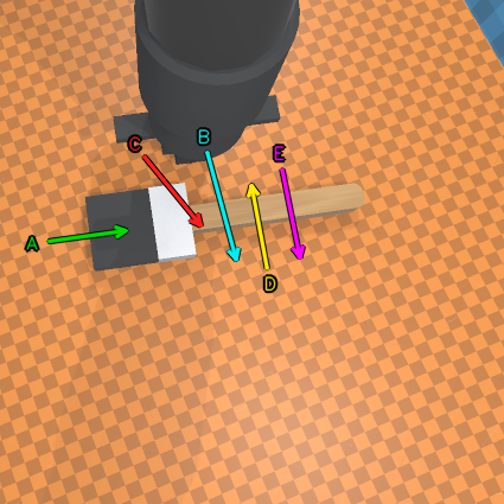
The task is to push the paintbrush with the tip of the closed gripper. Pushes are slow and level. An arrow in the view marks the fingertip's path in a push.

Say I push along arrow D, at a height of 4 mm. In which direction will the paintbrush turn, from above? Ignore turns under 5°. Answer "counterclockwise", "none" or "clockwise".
counterclockwise
